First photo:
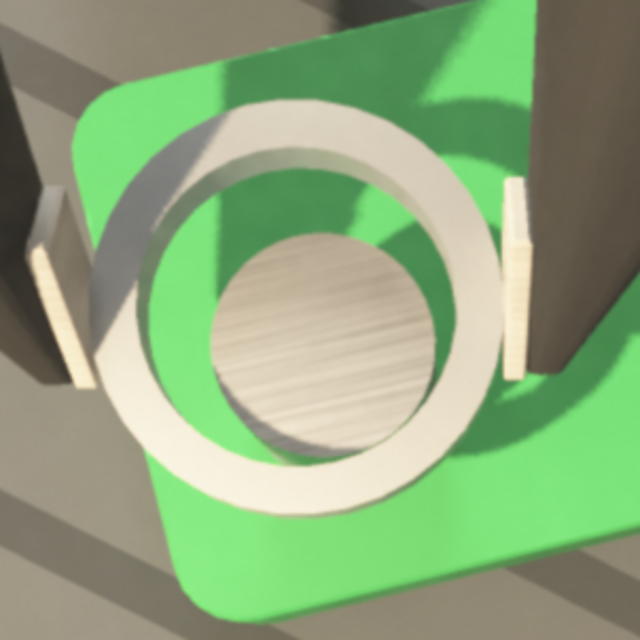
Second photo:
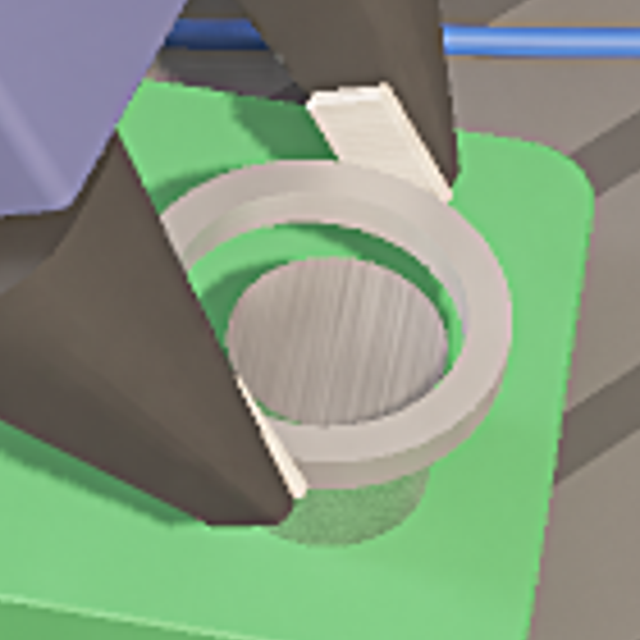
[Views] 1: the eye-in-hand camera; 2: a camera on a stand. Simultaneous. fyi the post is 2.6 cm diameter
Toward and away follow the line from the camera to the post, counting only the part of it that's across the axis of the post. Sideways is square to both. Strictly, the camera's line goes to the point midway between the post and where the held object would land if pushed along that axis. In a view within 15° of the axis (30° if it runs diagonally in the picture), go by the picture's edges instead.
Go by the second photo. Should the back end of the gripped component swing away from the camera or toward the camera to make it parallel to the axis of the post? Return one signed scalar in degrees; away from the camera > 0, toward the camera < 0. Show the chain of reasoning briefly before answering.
If it were straight, the gripped component would be seen about 39° from end-on
It's seen about 39° from end-on
Its back end leans 39 - 39 = 0°
Final answer: 0
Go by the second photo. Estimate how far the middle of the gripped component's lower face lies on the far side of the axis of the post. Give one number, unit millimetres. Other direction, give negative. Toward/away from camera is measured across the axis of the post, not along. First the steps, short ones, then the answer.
The second photo: leading end at [314, 336], post at [337, 342]
The first photo: leading end at [303, 321], post at [323, 345]
Let g be the gap along the axis, d the offset away from the second photo's camera, and s the offset to the right in the second photo
s ≈ -2.7 mm
In the second photo it looks 0.4 mm out along the axis: 0.63 g + 0.78 d = 0.4
In the first photo it looks -1.1 mm across the axis (right is positive): 1.0 d - 0.09 s = -1.1
Solving: g = 2.3 mm, d = -1.3 mm
Final answer: -1.3
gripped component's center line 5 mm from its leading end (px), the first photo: [297, 308]
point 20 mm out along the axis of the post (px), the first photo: [300, 291]
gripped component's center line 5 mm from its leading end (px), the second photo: [318, 309]
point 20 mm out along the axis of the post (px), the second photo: [350, 232]
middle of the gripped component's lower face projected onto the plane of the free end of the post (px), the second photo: [313, 348]
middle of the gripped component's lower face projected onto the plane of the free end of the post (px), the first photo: [305, 326]
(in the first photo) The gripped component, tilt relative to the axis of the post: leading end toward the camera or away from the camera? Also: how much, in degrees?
0 deg
